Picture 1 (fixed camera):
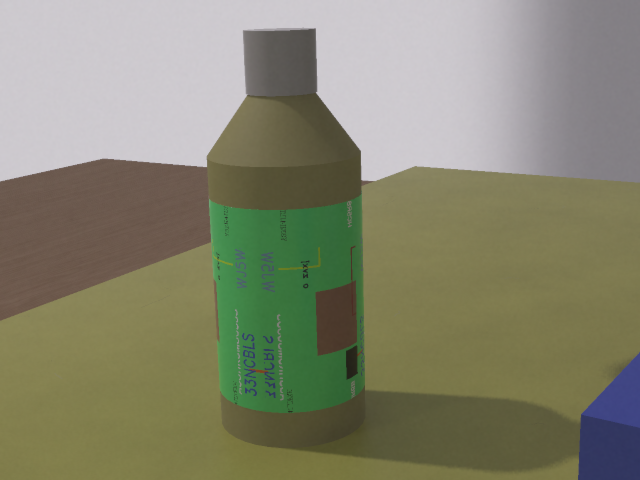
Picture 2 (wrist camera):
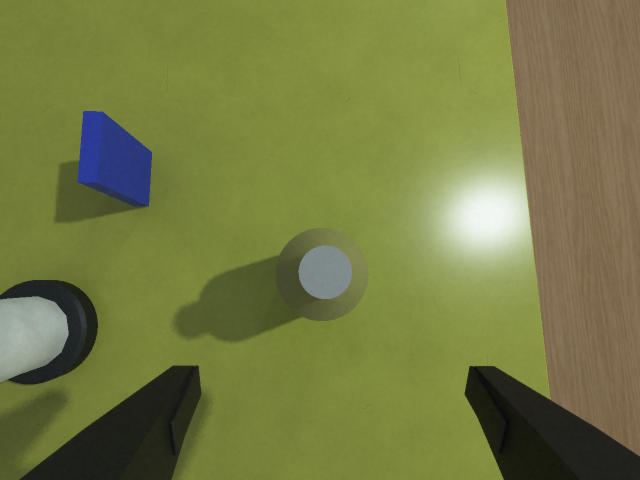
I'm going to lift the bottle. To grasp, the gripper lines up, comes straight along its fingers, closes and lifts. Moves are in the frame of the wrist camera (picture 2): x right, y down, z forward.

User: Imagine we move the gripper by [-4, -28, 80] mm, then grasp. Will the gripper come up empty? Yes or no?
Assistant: No

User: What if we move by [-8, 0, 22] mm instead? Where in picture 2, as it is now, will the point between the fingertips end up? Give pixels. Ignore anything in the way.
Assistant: [314, 360]

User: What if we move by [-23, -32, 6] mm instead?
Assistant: [273, 288]
